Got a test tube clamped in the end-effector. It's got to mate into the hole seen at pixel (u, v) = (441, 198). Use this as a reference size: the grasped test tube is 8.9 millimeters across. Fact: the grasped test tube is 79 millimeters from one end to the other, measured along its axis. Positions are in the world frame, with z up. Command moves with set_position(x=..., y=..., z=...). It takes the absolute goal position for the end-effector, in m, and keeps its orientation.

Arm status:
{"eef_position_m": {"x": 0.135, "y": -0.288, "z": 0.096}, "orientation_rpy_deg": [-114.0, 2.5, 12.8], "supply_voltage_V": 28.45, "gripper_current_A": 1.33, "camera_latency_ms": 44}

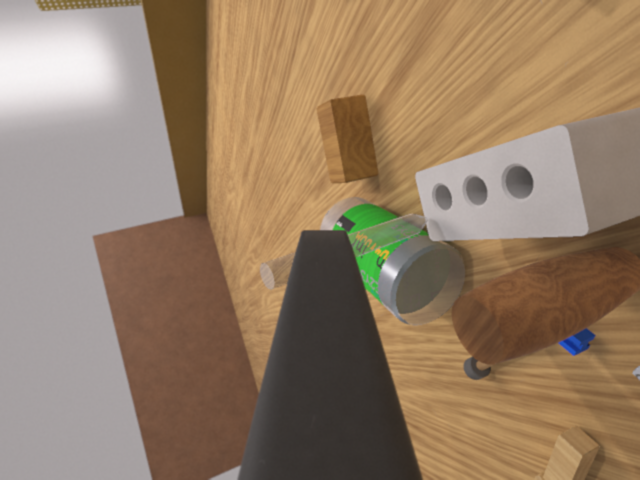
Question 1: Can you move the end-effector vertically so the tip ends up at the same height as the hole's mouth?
set_position(x=0.135, y=-0.288, z=0.094)
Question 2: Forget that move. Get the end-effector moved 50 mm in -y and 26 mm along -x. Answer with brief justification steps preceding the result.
Now at {"x": 0.135, "y": -0.288, "z": 0.096}
Move by {"x": -0.026, "y": -0.050, "z": 0.000}
x: 0.135 - 0.026 = 0.109
y: -0.288 - 0.050 = -0.338
z: 0.096 + 0.000 = 0.096
=> set_position(x=0.109, y=-0.338, z=0.096)
